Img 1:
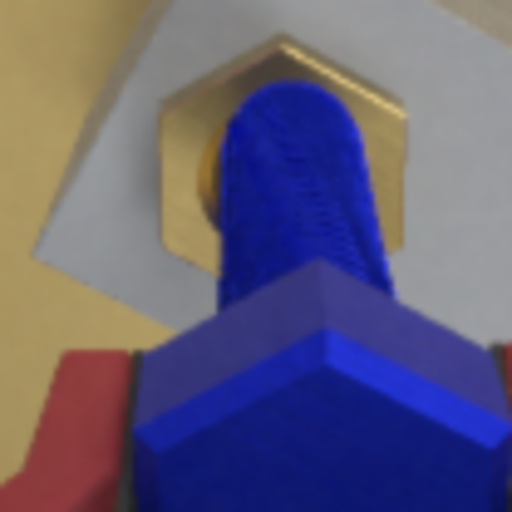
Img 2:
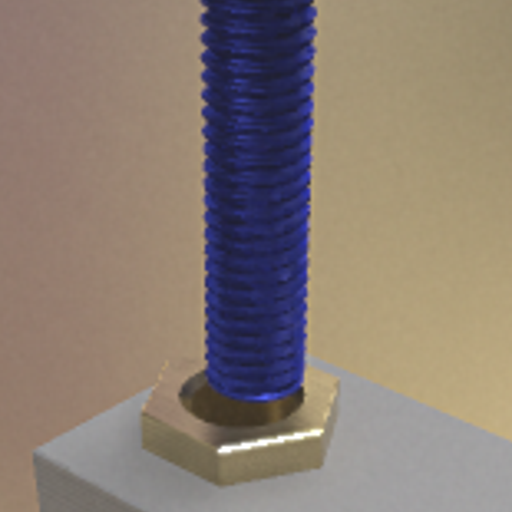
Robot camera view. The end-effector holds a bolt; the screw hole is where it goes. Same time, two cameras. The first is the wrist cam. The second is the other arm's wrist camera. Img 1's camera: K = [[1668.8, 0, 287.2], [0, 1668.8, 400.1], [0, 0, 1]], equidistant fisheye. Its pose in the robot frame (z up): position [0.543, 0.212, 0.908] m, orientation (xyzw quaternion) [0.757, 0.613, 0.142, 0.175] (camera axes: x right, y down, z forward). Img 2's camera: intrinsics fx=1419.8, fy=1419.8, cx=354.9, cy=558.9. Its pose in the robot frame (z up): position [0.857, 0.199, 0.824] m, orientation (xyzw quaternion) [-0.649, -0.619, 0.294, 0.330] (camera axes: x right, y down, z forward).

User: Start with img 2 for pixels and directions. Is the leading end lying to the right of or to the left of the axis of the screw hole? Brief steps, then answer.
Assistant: Leading end at x=255, y=378, screw hole at x=242, y=394
Gap along the axis ≈ 0.4 mm
Pushed straight in, it lands at x=255, y=380
Its miss has a component of 13.7 px to the right
Scale that way ≈ 5.11 px/mm
Offset = 13.7 / 5.11 = 2.7 mm
Final answer: Right
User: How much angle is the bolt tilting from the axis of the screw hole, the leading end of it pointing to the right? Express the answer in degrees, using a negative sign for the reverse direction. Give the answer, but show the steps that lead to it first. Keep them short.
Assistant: Leading end at x=255, y=378
50 mm back along its center line: x=257, y=132
If it were straight, that would be at x=251, y=131
The difference has a component of 6.3 px to the right
At about 5.69 px/mm, that's 6.3 / 5.69 = 1.1 mm
Its tail end leans asin(1.1 / 50) = 1° that way, so its leading end points to the left
Final answer: -1
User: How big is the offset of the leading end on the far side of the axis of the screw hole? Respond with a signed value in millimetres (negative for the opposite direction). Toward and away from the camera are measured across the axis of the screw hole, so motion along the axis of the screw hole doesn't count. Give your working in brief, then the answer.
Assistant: Img 2: leading end at x=255, y=378, screw hole at x=242, y=394
Img 1: leading end at x=292, y=145, screw hole at x=281, y=182
Let g be the gap along the axis, d the offset away from img 2's camera, and s the offset to the right in img 2
s ≈ 2.7 mm
In img 2 it looks 3.0 mm out along the axis: 0.86 g + 0.51 d = 3.0
In img 1 it looks -5.3 mm out along the axis: 0.32 g - 0.92 d - 0.22 s = -5.3
Solving: g = 0.4 mm, d = 5.2 mm
Final answer: 5.2
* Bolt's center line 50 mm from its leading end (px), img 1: x=303, y=275
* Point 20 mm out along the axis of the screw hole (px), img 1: x=281, y=230
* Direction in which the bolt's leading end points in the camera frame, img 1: [-0.02, -0.44, 0.90]
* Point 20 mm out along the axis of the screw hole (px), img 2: x=239, y=301
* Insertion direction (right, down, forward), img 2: [-0.03, 0.79, 0.61]
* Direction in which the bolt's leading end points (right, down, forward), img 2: [-0.05, 0.79, 0.61]
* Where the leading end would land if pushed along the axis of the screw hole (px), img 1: x=292, y=144
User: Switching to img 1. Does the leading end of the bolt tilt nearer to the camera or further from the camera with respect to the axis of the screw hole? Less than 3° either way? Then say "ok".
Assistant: ok
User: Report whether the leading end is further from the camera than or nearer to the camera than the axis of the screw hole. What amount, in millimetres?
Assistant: Nearer, 5.7 mm
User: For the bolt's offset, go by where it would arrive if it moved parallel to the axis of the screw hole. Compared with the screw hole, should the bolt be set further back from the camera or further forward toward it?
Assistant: Further back
